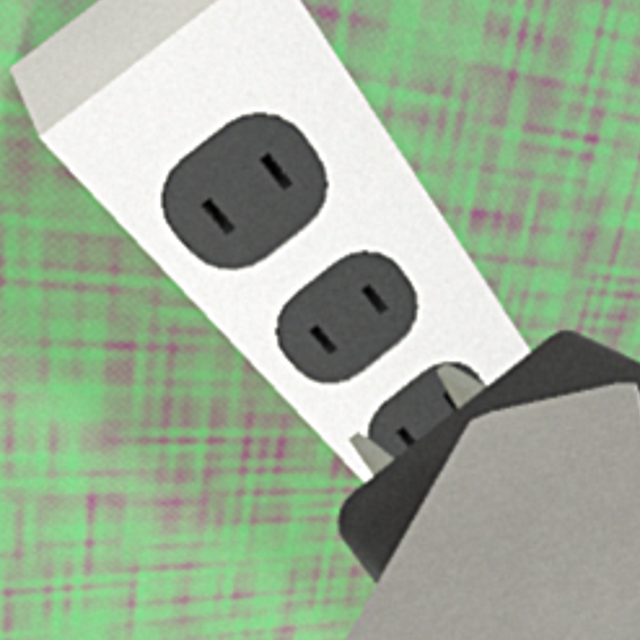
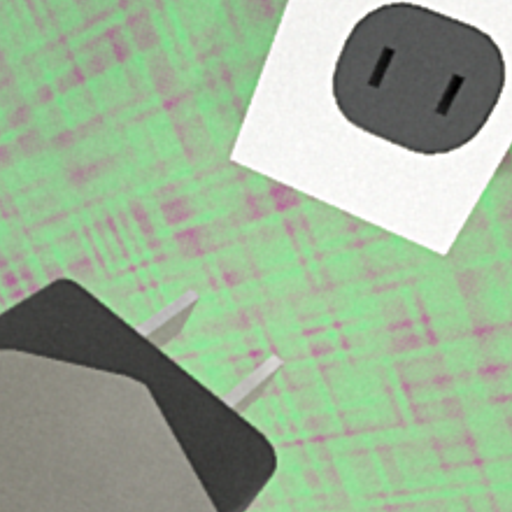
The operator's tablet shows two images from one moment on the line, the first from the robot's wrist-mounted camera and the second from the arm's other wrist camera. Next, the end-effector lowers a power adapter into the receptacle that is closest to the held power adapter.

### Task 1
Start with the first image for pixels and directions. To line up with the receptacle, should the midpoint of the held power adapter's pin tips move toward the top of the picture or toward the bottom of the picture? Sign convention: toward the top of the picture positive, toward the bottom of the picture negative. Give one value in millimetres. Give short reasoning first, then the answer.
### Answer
Tip at (408, 419), receptacle at (247, 194)
Gap along the axis ≈ 87.5 mm
Pushed straight in, it lands at (220, 172)
Its miss has a component of 26.2 px toward the top of the picture
Scale that way ≈ 5.88 px/mm
Offset = 26.2 / 5.88 = 4.5 mm
So: -4.5
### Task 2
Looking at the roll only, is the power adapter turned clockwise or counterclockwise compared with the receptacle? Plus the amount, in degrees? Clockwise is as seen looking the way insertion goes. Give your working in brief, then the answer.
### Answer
Across its tip, its midline runs from (359, 458) to (456, 382)
Matched to the receptacle, that would run from (364, 463) to (452, 377)
So it's rolled about 7° clockwise
So: Clockwise, 7°
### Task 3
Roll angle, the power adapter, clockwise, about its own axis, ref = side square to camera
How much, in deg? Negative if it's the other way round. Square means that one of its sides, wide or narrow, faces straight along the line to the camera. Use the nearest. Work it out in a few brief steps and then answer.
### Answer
Across its tip, its midline runs from (359, 458) to (456, 382)
Square to the camera, that would run from (372, 471) to (444, 369)
So it's rolled about 20° clockwise
So: +20
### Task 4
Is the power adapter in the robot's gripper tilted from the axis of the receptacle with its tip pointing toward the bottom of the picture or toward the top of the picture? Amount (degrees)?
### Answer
Down, 7°
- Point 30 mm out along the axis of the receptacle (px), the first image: (298, 259)
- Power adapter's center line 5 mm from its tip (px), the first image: (429, 434)
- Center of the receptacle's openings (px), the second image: (414, 81)
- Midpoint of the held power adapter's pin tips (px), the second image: (227, 341)
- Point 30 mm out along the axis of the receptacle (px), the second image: (368, 137)
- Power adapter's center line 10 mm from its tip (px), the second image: (181, 378)
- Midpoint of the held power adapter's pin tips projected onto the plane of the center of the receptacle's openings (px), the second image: (406, 114)
